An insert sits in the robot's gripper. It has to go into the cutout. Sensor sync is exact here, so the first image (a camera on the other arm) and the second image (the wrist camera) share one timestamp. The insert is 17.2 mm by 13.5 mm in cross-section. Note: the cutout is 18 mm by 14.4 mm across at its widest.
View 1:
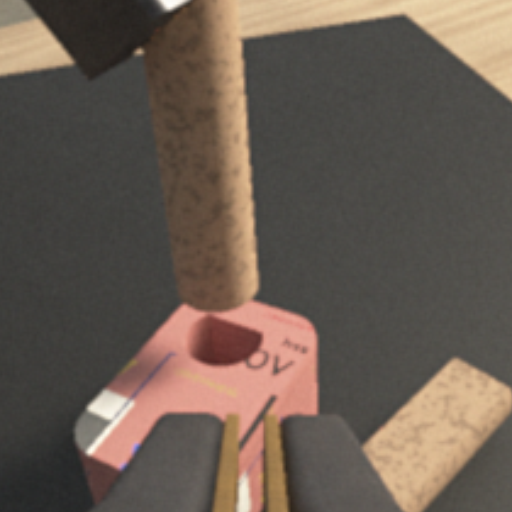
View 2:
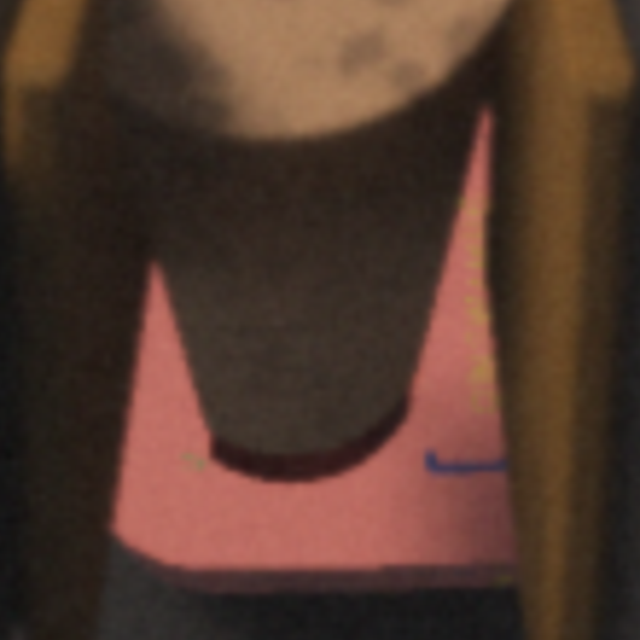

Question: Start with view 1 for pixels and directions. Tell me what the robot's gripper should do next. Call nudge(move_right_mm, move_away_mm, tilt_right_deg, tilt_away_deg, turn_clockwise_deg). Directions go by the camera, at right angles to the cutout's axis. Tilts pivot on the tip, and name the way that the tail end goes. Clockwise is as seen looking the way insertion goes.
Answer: nudge(0.0, -0.2, -1, -1, -2)
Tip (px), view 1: (217, 286)
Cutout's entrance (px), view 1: (223, 337)
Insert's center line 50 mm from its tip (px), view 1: (194, 68)
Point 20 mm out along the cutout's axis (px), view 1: (215, 268)
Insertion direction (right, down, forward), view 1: [0.06, 0.82, 0.58]
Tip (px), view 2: (287, 321)
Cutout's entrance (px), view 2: (289, 355)
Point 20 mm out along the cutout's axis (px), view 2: (291, 304)
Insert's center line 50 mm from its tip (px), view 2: (278, 125)
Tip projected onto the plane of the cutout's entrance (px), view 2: (286, 358)
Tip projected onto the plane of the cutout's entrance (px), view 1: (223, 337)
